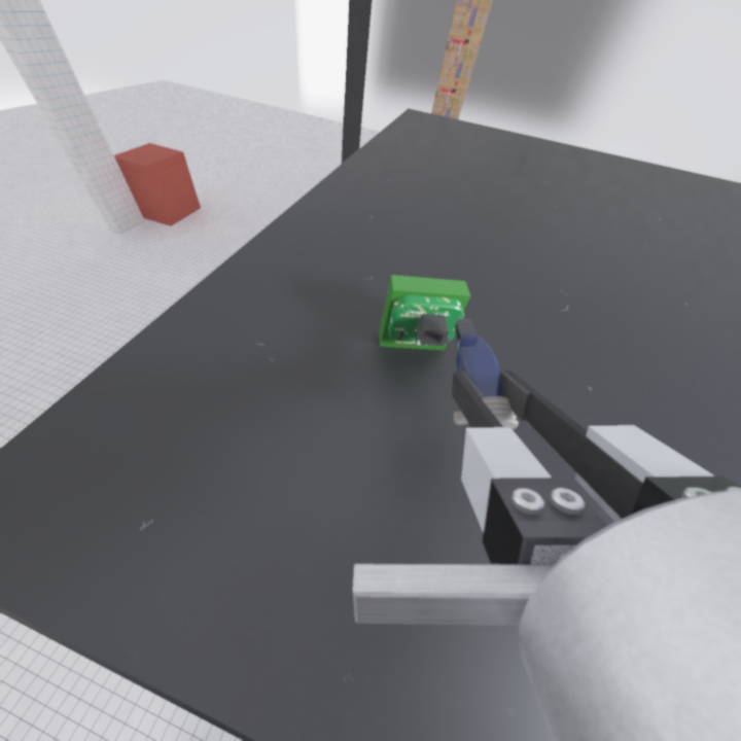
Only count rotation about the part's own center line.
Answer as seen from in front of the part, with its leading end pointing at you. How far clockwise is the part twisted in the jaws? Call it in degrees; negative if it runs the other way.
0
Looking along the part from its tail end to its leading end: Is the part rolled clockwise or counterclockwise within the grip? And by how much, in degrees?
0°
